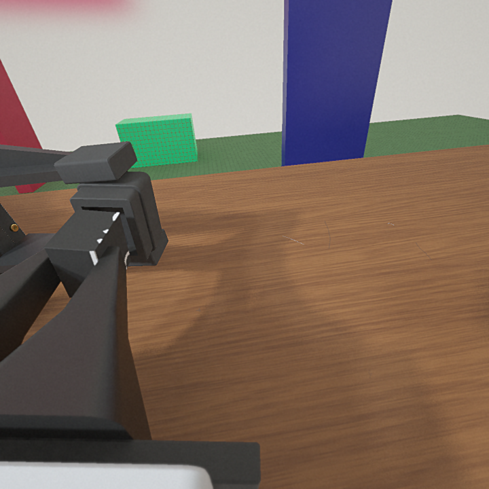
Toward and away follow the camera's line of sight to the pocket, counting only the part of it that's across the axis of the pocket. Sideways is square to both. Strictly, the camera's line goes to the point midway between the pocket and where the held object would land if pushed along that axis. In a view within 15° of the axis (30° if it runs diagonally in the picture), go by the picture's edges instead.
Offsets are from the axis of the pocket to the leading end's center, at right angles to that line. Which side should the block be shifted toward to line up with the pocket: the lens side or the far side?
the far side
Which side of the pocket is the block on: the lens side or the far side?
the lens side
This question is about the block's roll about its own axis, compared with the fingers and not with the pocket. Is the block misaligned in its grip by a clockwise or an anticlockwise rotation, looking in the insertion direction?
Clockwise
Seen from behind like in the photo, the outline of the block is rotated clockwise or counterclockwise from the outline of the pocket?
clockwise
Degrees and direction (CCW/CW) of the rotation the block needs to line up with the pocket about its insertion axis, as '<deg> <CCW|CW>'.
4 CCW
